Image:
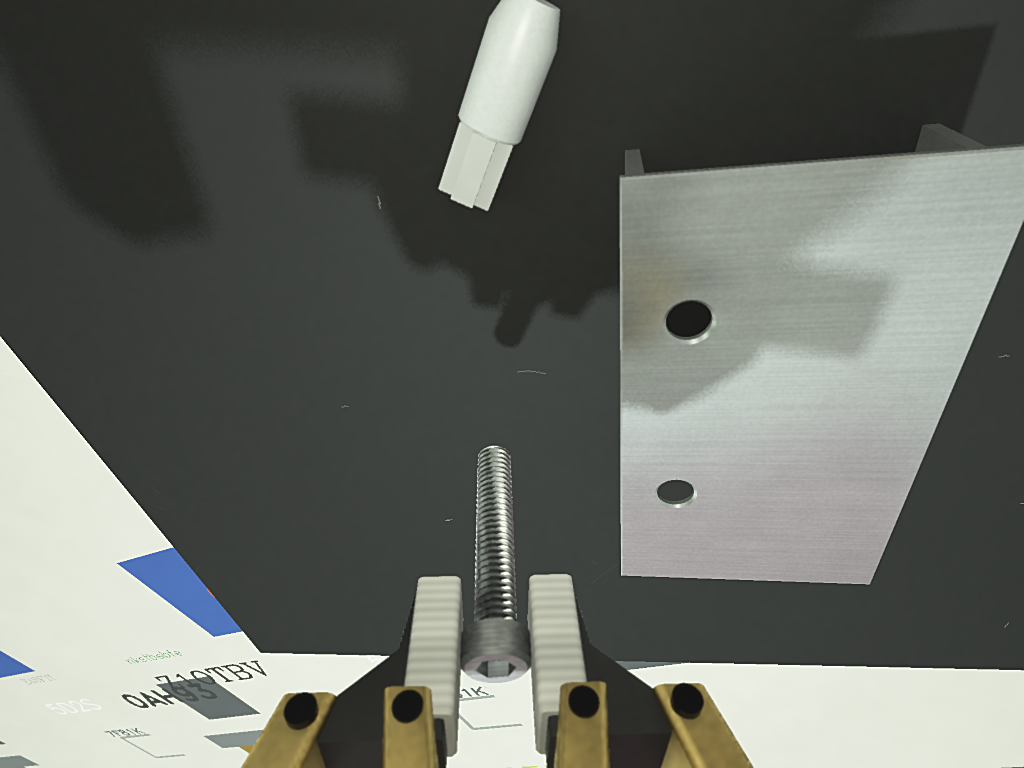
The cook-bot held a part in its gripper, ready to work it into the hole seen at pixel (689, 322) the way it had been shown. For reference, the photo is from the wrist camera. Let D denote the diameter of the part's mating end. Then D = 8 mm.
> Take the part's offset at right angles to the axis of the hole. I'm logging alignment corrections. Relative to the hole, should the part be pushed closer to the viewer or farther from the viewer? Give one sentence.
It should be pushed closer to the viewer.
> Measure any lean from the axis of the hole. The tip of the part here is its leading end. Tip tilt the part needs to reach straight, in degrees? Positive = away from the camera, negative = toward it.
+2.7°
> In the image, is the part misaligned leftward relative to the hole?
Yes
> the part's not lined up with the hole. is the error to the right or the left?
to the left
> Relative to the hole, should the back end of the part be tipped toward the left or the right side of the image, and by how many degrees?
Toward the left side, 8.6 degrees
